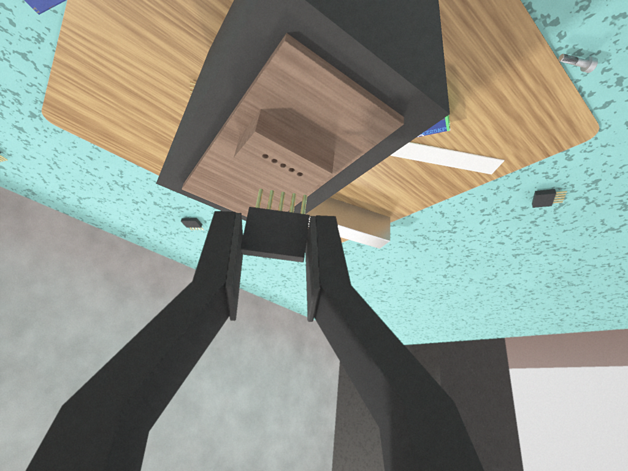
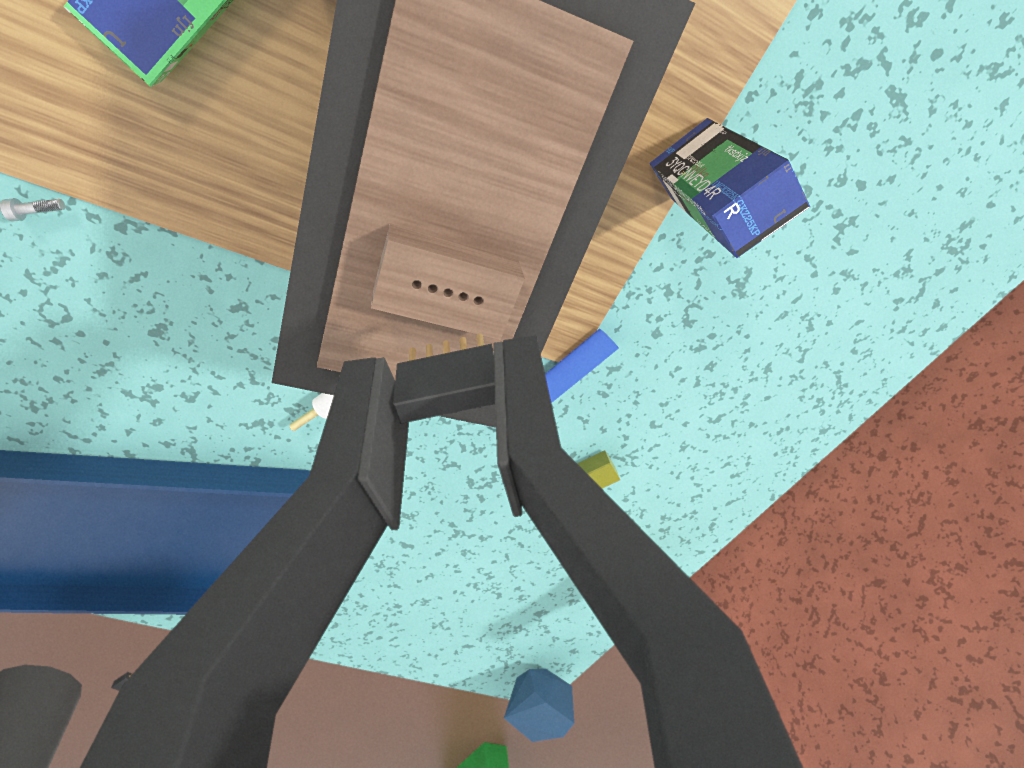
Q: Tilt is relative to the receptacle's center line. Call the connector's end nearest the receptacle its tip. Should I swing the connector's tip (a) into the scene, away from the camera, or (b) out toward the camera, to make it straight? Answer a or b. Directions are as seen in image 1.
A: a

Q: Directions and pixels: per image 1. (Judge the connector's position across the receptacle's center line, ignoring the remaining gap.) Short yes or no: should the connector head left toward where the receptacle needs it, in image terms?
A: Yes

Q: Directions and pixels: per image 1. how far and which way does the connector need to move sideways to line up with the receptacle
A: 1.6 mm left

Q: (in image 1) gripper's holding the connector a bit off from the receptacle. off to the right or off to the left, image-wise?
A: to the right

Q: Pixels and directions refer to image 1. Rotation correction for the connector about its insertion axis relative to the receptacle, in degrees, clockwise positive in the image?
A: +29.5

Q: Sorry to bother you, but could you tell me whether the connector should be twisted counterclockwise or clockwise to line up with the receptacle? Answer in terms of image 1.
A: Clockwise

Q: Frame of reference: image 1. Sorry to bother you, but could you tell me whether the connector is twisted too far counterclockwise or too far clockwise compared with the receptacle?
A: Counterclockwise

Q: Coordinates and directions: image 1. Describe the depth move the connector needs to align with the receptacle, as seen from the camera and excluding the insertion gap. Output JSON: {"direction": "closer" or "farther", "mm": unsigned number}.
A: {"direction": "farther", "mm": 4.2}

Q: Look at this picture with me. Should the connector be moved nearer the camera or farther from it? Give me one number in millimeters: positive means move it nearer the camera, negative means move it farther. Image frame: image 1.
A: -4.2 mm
